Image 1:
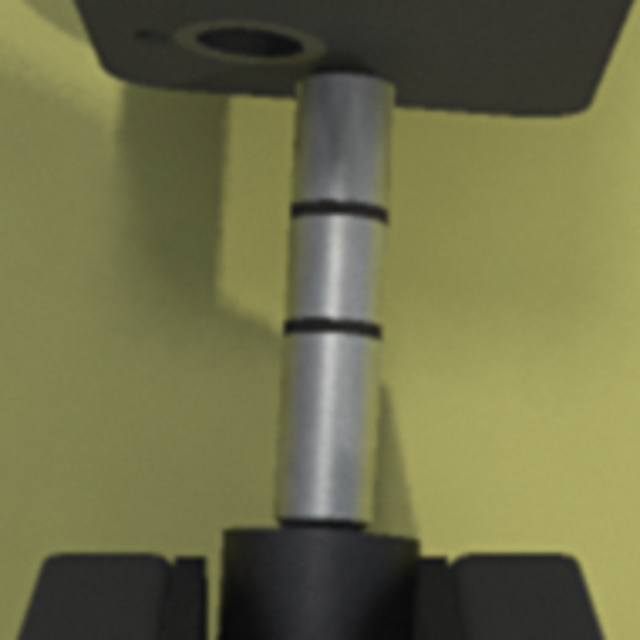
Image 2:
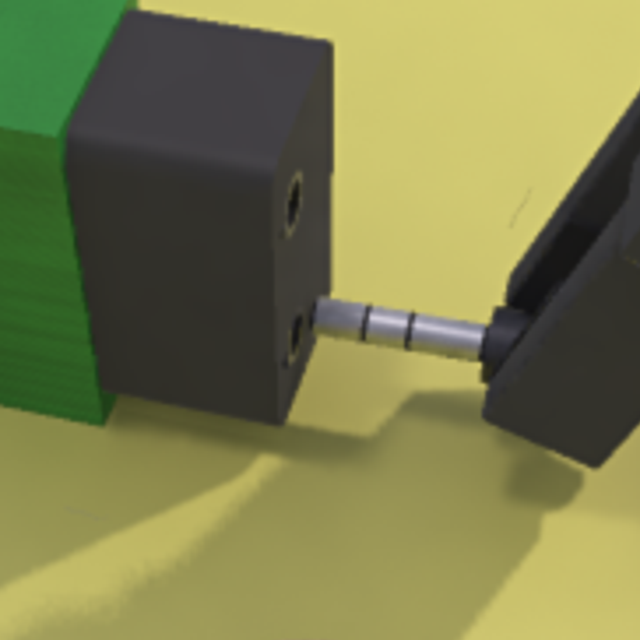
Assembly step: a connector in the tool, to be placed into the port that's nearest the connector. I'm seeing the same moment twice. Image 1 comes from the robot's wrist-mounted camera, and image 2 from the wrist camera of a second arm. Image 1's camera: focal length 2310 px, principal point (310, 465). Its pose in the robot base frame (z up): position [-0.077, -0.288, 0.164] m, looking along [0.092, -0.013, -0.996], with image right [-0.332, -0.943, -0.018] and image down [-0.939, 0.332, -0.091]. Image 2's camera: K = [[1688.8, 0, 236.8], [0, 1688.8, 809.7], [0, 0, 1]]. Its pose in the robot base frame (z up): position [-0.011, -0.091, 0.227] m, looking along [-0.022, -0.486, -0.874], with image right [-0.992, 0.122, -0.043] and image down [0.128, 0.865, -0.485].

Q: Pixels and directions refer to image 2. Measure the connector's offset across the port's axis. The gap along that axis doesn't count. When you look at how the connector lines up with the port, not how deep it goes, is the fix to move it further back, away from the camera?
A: No
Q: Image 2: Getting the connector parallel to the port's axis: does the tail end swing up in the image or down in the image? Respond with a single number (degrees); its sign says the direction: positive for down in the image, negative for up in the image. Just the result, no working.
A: 1.2
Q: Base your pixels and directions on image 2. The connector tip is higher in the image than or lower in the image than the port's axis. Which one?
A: Higher
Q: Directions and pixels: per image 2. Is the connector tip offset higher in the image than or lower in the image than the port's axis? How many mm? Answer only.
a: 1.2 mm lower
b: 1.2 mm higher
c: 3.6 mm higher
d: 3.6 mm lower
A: c
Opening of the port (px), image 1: (250, 42)
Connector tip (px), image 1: (346, 72)
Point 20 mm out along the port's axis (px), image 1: (223, 350)
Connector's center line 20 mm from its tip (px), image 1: (330, 379)
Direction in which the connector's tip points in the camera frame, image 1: [0.05, -0.99, 0.09]
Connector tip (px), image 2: (312, 314)
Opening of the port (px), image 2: (295, 334)
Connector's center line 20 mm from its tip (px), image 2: (428, 334)
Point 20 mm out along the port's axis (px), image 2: (412, 357)
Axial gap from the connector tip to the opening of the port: 1.1 mm
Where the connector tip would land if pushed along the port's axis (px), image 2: (306, 313)
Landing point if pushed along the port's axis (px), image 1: (348, 55)
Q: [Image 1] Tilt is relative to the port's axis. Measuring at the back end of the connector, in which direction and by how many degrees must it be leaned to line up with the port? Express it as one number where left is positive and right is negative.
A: +1.7°
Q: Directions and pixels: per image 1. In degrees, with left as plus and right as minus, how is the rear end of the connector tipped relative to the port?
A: -1.7°
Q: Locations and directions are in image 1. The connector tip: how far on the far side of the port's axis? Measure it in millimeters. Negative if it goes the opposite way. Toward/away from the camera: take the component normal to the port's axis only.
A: 1.0
